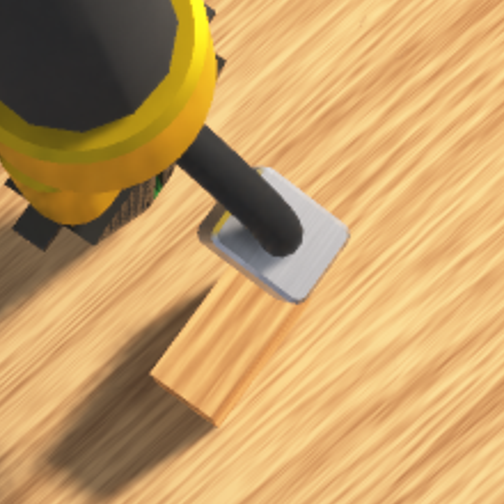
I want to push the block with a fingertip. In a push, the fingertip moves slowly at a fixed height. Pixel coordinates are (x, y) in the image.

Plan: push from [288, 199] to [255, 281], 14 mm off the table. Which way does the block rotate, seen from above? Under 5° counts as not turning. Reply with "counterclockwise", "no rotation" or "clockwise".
no rotation
